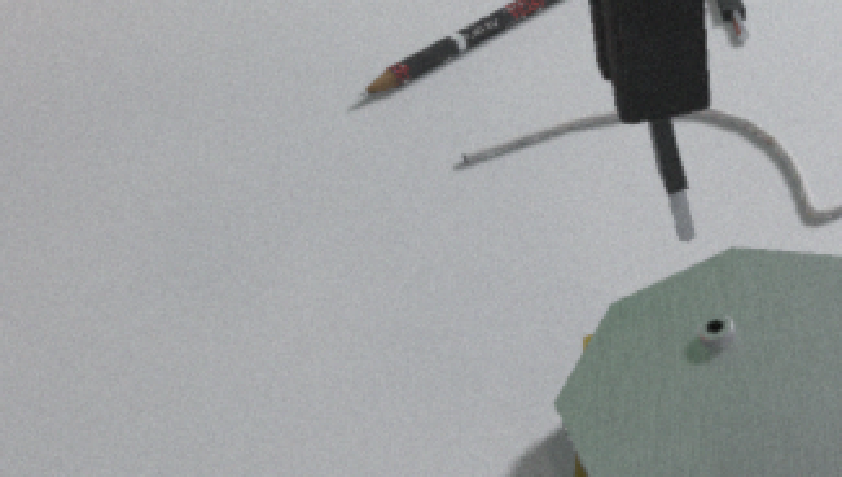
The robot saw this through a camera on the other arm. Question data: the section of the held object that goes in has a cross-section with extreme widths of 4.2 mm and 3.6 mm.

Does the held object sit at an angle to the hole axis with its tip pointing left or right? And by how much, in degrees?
Left, 2°
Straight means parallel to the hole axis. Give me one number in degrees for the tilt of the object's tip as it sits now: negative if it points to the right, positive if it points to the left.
+2°
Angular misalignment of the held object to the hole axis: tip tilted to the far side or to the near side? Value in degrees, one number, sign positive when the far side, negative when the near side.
3
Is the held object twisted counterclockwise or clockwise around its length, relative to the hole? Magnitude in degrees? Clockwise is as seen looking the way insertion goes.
Hard to tell from this view: probably between 4° clockwise and 44° counterclockwise. I'd look again from closer, or from another side.
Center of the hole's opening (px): [715, 326]
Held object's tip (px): [686, 236]
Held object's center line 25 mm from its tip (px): [663, 139]
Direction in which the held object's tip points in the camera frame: [0.20, 0.64, 0.74]
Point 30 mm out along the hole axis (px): [685, 222]
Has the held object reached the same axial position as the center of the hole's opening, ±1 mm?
No
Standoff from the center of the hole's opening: 24.8 mm
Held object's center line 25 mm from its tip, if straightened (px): [658, 137]
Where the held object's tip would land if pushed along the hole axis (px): [710, 320]
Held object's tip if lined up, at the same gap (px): [691, 242]
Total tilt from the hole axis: 3°
